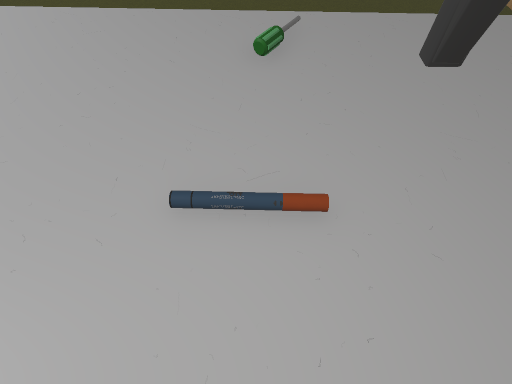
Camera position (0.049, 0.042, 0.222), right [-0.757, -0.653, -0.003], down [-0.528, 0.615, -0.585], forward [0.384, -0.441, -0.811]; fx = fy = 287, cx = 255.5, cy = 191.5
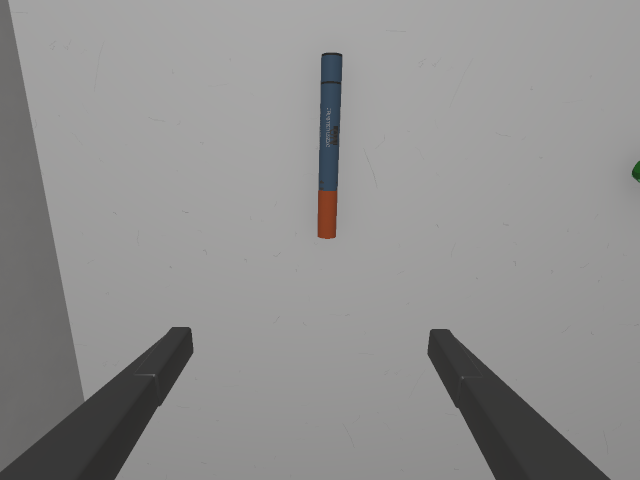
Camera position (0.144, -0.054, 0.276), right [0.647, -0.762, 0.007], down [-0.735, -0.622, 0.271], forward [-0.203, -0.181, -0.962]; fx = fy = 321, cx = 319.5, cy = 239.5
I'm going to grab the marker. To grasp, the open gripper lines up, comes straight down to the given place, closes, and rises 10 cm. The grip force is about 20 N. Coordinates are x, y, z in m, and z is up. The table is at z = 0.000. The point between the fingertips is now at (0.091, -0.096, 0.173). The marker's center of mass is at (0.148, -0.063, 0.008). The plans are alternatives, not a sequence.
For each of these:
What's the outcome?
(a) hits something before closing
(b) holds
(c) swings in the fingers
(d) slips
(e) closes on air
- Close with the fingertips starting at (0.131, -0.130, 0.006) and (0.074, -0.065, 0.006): b
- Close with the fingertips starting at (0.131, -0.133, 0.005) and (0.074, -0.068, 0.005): b
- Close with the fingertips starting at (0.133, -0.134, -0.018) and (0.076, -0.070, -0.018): a
